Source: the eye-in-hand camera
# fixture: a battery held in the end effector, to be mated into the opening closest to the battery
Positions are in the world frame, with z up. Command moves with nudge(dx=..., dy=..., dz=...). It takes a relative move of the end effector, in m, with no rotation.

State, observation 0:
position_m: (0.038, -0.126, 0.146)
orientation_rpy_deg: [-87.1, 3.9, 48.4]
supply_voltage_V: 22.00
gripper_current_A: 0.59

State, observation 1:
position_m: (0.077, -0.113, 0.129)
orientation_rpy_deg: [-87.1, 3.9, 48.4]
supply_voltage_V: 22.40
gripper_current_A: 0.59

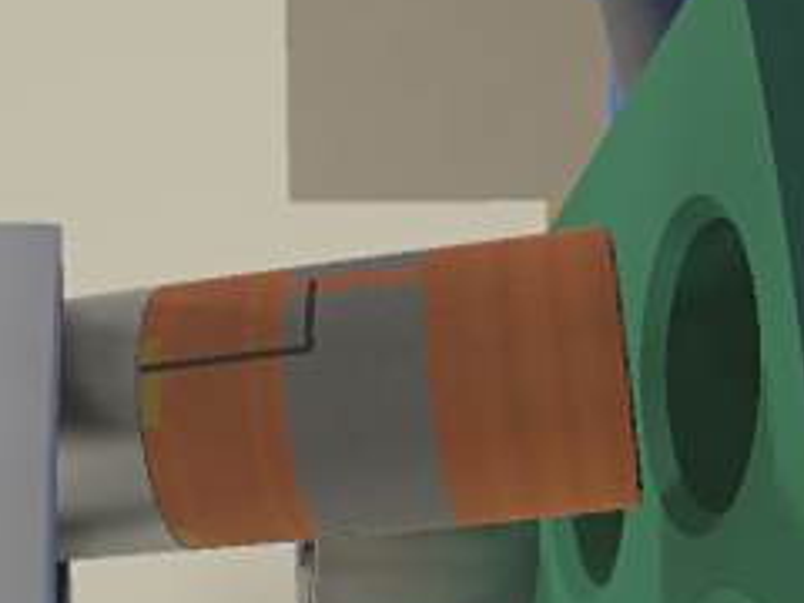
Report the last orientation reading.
[-87.1, 3.9, 48.4]

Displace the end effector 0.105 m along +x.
nudge(dx=0.105, dy=0.000, dz=0.000)
